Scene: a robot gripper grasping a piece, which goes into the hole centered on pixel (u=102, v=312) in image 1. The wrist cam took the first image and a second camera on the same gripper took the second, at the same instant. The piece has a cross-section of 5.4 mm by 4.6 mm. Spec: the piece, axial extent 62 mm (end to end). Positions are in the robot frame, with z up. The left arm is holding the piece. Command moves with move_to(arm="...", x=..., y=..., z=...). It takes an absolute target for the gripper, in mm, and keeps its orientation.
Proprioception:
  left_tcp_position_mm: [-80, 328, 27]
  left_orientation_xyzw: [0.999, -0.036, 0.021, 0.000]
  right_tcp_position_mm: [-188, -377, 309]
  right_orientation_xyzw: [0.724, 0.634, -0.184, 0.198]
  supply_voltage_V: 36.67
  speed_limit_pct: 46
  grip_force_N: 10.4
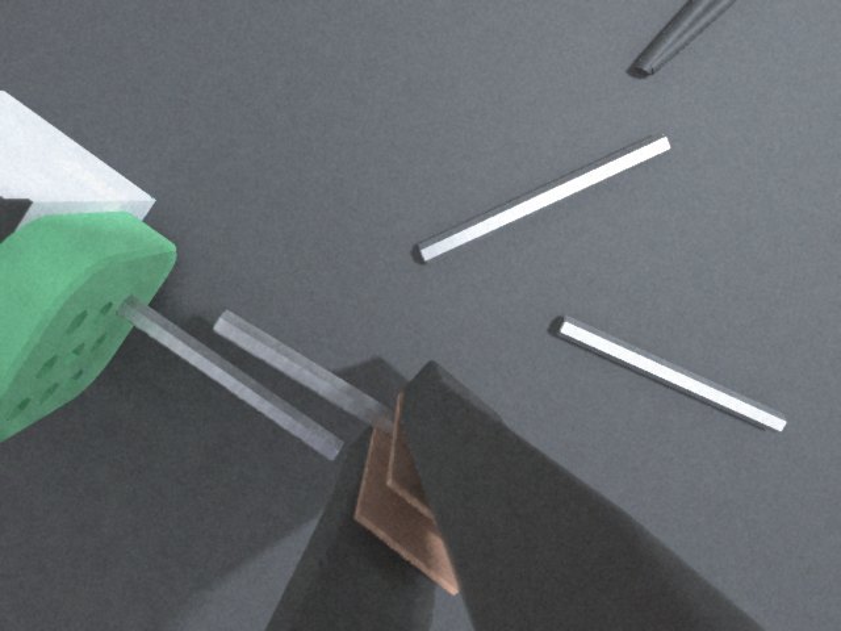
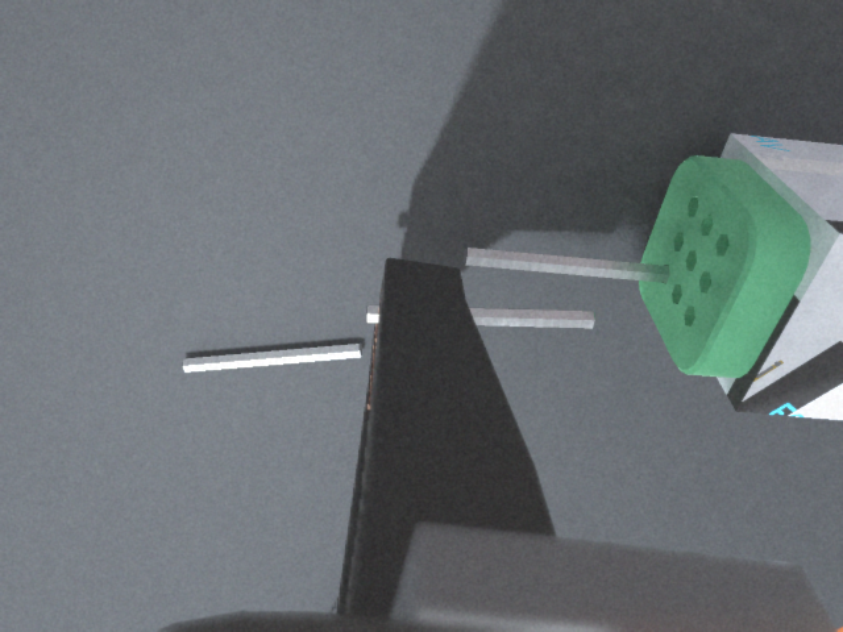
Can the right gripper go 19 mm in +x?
move_to(arm="right", x=-169, y=-377, z=309)

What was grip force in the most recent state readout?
10.4 N
